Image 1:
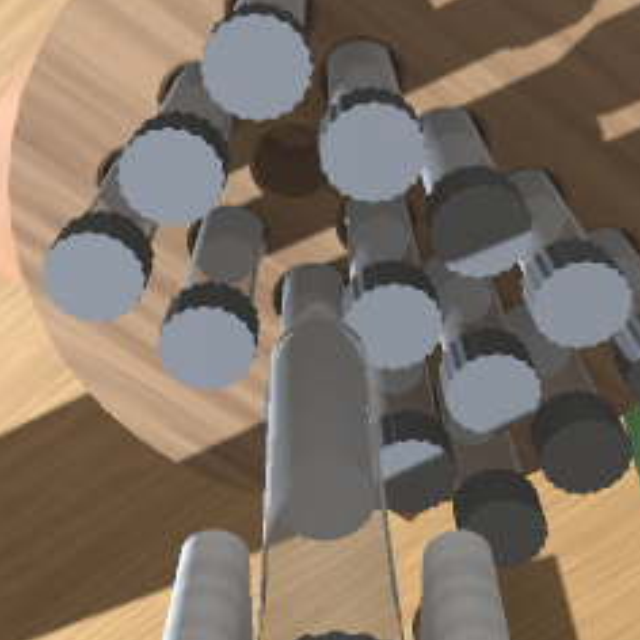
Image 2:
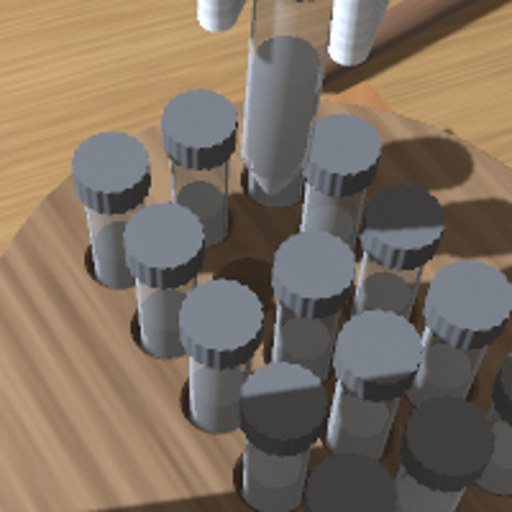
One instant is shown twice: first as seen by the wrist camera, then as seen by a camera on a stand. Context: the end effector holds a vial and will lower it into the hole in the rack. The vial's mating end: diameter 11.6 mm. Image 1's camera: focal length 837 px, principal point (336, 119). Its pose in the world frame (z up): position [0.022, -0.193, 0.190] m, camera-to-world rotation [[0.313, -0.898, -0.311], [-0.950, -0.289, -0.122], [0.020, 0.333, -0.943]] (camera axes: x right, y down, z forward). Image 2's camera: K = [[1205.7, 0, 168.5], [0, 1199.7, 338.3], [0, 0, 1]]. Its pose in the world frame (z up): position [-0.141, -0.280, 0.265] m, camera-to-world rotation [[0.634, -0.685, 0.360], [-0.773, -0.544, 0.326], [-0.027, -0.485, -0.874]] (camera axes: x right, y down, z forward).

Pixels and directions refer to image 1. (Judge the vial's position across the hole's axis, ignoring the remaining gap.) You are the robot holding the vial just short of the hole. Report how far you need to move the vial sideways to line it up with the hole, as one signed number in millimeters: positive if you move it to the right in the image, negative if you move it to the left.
-4.4 mm
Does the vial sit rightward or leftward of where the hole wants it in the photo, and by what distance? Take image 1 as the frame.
Rightward, 4.4 mm
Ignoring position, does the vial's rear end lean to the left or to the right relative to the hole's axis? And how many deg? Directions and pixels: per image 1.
1° right
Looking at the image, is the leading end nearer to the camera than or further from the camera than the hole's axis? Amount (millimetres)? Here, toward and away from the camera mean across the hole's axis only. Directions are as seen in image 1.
4.1 mm further
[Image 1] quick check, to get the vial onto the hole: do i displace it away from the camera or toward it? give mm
toward the camera, 4.1 mm
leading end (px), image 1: (316, 311)
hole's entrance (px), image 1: (293, 164)
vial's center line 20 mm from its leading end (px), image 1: (321, 411)
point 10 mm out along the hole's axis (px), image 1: (291, 187)
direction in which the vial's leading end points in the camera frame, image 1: [-0.05, -0.33, 0.94]
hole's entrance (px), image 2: (249, 283)
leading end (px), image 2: (271, 188)
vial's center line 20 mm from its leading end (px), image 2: (280, 115)
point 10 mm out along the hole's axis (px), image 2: (251, 257)
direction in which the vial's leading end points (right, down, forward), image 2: [0.00, 0.48, 0.88]
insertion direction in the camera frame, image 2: [0.03, 0.48, 0.87]
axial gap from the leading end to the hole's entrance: 40.8 mm
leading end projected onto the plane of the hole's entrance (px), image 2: (262, 306)
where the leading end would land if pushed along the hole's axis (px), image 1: (317, 186)
